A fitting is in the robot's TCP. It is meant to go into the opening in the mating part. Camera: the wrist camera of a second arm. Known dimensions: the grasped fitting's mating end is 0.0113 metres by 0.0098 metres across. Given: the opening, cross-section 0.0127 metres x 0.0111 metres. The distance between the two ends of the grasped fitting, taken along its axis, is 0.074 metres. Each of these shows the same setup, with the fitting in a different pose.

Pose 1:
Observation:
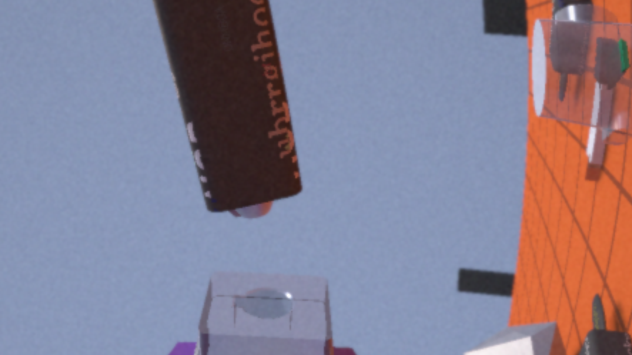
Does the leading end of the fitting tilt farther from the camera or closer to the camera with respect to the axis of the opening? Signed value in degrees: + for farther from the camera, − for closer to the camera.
+1.3
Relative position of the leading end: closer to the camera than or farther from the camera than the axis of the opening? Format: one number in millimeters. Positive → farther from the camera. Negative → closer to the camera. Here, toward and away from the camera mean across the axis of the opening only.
-3.0

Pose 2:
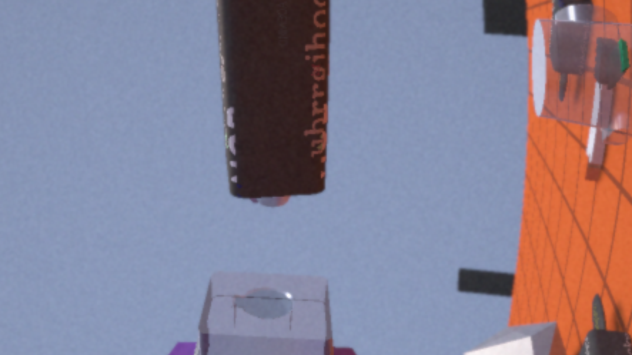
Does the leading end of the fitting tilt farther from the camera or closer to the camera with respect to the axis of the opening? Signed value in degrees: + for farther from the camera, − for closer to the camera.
+4.2

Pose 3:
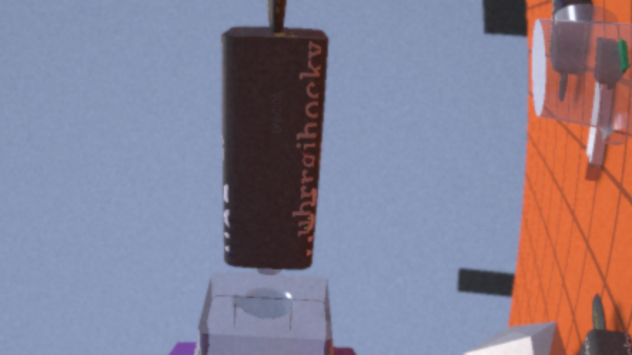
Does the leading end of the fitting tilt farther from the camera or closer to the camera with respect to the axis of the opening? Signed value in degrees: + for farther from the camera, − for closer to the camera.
0.0
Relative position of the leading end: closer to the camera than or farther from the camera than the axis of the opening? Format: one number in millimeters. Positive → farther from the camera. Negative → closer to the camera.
0.0
